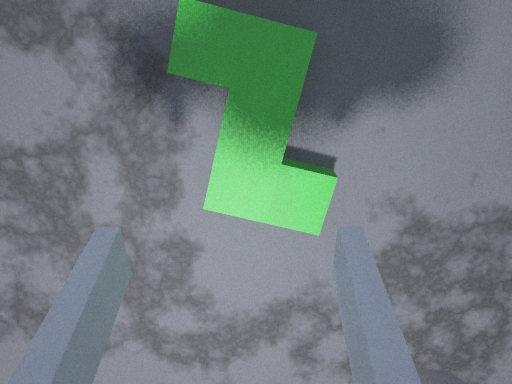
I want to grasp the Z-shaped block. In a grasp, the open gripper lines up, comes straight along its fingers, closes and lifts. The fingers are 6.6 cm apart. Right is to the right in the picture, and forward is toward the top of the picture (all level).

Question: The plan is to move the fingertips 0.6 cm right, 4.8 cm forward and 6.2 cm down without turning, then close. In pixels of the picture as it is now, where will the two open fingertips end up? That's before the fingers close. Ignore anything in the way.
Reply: (175, 78) and (332, 77)

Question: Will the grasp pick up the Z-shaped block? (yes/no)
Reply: no

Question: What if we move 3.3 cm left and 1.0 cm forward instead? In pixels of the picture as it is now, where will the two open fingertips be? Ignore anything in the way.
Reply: (18, 221) and (230, 220)

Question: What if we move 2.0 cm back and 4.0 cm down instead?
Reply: (160, 247) and (315, 247)

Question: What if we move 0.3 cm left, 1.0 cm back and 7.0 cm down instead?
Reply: (166, 201) and (302, 200)

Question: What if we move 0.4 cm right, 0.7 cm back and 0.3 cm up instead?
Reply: (138, 276) and (347, 275)

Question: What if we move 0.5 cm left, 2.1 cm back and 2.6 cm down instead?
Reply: (140, 268) and (307, 268)

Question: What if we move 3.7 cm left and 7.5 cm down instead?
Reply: (98, 178) and (233, 178)

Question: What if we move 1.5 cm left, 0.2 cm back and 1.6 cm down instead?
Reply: (99, 235) and (283, 234)
